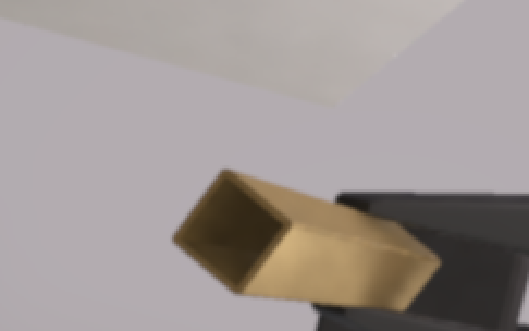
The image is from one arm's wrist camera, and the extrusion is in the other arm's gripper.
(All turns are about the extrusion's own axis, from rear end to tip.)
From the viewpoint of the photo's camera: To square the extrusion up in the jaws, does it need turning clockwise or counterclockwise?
counterclockwise
